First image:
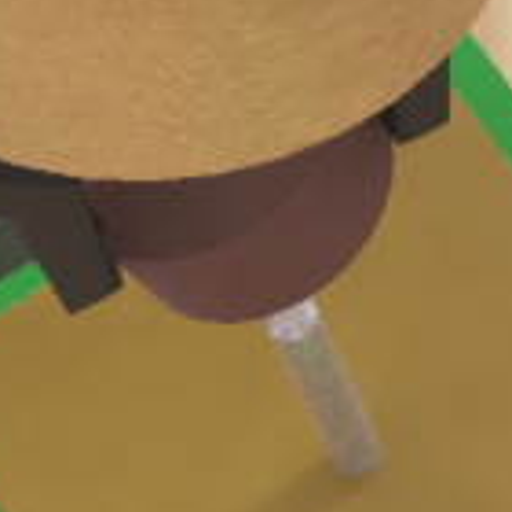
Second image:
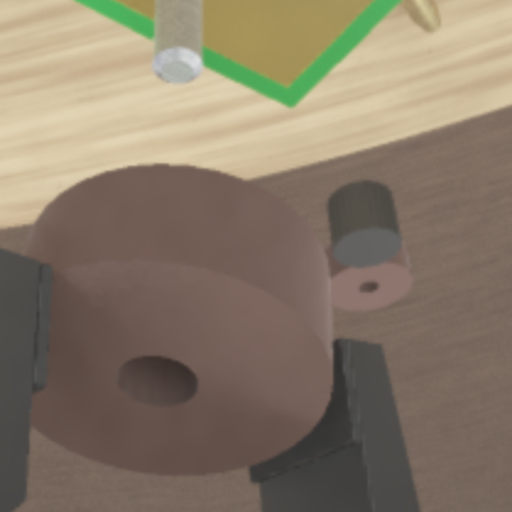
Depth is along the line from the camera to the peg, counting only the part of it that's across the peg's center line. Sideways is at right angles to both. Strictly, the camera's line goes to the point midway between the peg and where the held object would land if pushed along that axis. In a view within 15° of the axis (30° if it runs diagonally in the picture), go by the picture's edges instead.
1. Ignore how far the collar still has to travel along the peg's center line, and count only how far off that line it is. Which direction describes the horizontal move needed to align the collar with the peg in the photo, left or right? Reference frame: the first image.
Left

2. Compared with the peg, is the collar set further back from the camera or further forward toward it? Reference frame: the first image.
Further forward

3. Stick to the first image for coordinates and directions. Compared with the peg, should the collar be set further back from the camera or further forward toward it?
Further back

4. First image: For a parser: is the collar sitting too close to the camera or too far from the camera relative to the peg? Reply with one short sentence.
It is too close to the camera.

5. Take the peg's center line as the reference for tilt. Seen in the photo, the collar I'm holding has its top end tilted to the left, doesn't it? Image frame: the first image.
Yes
